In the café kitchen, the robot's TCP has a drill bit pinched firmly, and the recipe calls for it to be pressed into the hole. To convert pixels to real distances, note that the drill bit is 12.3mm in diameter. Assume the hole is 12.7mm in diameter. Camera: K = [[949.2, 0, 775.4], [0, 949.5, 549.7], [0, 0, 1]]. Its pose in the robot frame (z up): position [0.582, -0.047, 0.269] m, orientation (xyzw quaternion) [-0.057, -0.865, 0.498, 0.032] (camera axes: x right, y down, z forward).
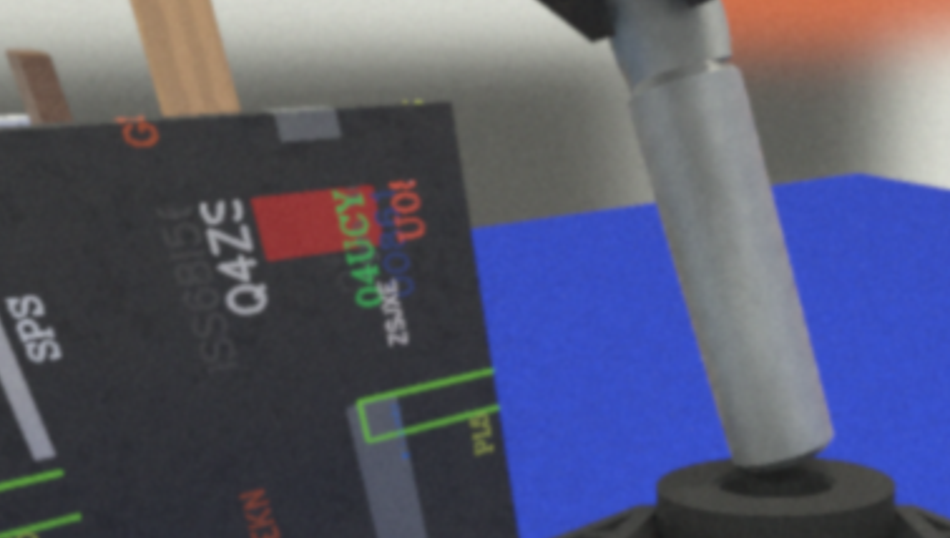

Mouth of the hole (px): (775, 481)
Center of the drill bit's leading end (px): (785, 457)
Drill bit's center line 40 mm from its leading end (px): (685, 96)
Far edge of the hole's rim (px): (776, 468)
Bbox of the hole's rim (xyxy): [719, 468, 832, 496]
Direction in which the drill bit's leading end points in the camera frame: [0.26, 0.91, 0.32]
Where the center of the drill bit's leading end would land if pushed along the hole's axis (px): (785, 469)
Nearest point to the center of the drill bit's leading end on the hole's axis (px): (775, 469)
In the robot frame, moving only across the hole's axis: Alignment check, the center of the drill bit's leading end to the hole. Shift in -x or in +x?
+x
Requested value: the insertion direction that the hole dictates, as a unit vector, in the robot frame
[0.03, 0.20, -0.98]
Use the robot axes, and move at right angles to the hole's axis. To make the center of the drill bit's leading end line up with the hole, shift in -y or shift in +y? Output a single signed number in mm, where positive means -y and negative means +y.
-6
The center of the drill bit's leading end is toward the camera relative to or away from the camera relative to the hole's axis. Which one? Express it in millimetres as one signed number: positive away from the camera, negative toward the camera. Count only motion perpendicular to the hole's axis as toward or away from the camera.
6
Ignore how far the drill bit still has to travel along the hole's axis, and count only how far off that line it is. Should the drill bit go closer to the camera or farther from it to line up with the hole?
Closer
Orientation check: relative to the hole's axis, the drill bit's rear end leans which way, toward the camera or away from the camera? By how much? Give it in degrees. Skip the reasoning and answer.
Toward, 1°
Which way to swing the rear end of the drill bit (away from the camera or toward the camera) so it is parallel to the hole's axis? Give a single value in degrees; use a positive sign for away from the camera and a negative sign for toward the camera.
1
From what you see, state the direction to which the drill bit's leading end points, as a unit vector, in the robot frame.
[-0.24, 0.22, -0.95]
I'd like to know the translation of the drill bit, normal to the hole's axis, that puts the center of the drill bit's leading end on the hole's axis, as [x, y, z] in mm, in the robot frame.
[1.9, 5.8, 1.2]
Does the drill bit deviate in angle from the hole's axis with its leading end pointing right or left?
Right
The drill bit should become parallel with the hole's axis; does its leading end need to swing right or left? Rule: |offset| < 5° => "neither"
Left
